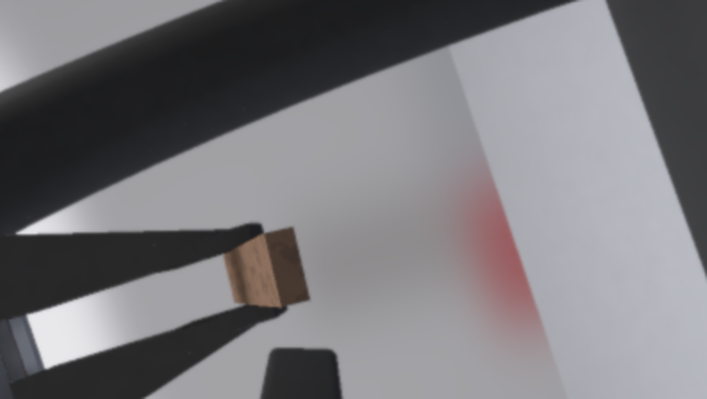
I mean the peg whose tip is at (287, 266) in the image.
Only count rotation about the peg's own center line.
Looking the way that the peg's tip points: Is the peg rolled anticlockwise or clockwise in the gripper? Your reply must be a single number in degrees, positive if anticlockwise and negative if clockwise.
4
